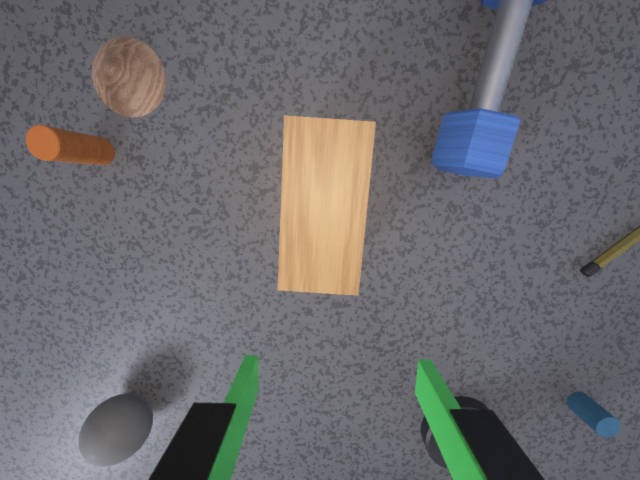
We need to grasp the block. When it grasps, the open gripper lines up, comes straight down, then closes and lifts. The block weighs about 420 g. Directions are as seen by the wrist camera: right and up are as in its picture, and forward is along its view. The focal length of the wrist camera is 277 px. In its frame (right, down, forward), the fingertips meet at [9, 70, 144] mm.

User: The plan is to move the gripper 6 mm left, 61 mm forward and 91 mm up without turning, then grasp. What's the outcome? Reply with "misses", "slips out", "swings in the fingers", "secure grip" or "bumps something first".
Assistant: secure grip

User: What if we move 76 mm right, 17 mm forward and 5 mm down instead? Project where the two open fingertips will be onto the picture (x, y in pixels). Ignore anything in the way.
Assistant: [395, 367] and [536, 371]

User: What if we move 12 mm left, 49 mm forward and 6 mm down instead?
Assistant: [257, 347] and [375, 350]
